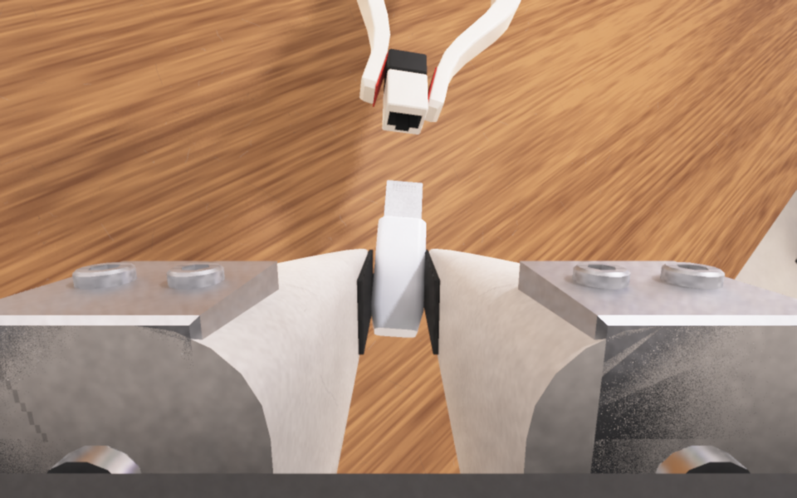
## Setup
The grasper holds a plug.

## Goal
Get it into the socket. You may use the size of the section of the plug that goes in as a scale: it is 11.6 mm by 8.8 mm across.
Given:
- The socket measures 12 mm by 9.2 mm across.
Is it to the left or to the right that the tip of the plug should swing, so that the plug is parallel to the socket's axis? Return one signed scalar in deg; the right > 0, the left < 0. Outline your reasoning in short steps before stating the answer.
Tip at [404, 187]
30 mm back along its center line: [399, 269]
If it were straight, that would be at [403, 272]
The difference has a component of 4.3 px to the left
At about 3.31 px/mm, that's 4.3 / 3.31 = 1.3 mm
Its back end leans asin(1.3 / 30) = 2° that way, so its tip points to the right
So: -2
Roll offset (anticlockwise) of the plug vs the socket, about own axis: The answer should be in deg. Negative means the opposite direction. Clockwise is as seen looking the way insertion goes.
6
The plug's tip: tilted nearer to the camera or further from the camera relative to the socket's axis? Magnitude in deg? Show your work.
Tip at [404, 187]
30 mm back along its center line: [399, 269]
If it were straight, that would be at [403, 272]
The difference has a component of 2.2 px nearer to the camera
At about 1.07 px/mm, that's 2.2 / 1.07 = 2.1 mm
Its back end leans asin(2.1 / 30) = 4° that way, so its tip points further from the camera
So: further, 4°
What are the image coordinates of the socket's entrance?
[404, 120]
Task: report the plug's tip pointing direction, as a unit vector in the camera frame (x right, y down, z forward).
[0.06, -0.90, 0.44]
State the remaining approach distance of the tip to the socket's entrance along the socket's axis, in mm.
28.4 mm
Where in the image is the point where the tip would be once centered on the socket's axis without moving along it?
[403, 187]
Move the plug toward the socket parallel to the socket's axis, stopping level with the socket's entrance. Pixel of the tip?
[404, 120]
